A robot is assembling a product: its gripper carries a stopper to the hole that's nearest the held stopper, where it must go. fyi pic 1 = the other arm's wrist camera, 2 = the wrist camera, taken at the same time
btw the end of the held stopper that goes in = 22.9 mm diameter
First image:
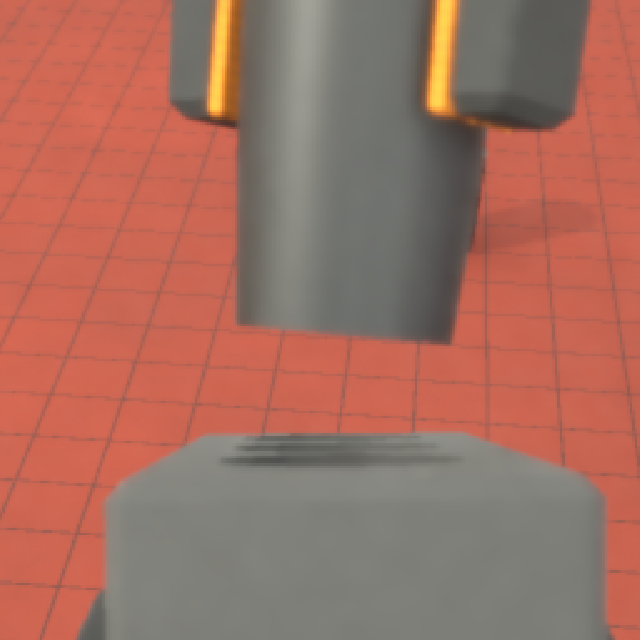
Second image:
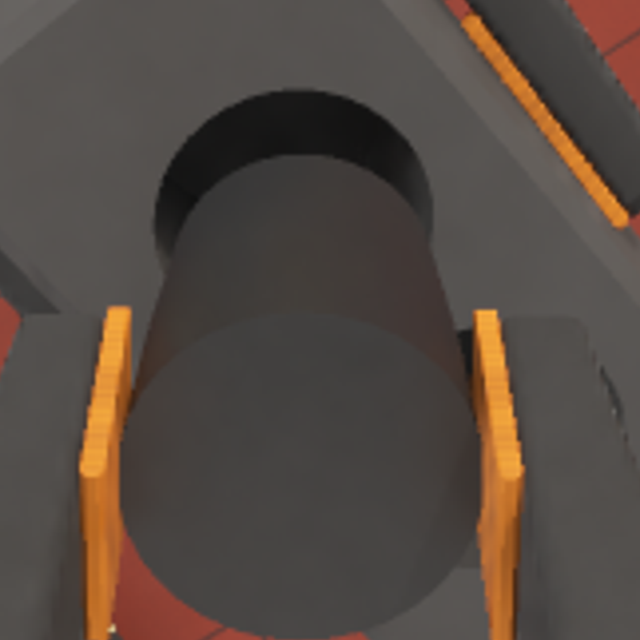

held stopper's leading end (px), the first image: (343, 334)
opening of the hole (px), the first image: (341, 459)
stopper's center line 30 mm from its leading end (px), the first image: (373, 11)
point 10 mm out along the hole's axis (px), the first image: (341, 353)
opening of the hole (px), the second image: (294, 223)
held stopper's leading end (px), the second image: (302, 276)
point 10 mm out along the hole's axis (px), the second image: (306, 269)
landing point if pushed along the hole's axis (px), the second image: (289, 221)
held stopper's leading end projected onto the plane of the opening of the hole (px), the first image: (344, 459)
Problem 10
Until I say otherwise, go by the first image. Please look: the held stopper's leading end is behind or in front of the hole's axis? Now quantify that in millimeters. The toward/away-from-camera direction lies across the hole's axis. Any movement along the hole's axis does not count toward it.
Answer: in front, 0.4 mm
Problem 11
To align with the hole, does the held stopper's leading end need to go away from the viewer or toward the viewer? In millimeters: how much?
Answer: away, 0.4 mm
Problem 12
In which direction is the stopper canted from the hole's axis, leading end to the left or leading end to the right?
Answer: left
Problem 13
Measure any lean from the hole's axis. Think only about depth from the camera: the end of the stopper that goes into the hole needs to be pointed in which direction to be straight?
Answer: Toward the camera
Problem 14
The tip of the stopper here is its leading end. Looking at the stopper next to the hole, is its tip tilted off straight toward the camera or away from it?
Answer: Its tip is tilted off away from the camera.
